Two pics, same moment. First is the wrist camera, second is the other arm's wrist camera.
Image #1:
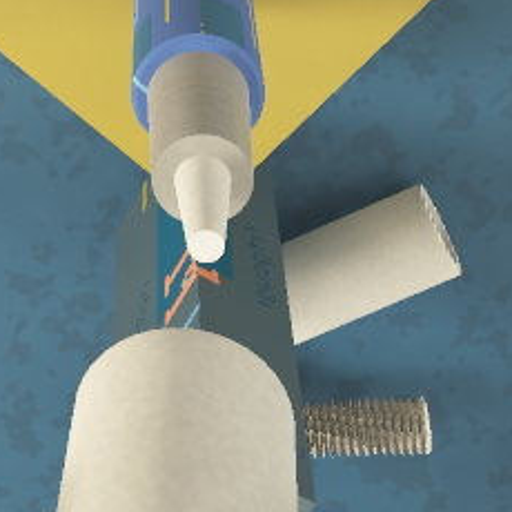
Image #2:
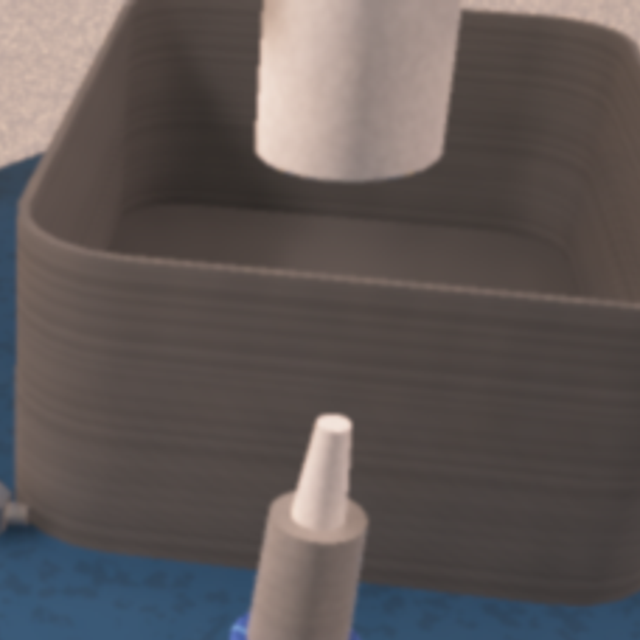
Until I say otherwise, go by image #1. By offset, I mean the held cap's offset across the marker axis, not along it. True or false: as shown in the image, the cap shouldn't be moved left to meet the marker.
True

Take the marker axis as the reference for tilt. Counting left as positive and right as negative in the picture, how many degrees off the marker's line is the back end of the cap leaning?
4°

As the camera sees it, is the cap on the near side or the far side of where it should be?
the near side

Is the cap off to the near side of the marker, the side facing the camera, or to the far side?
near
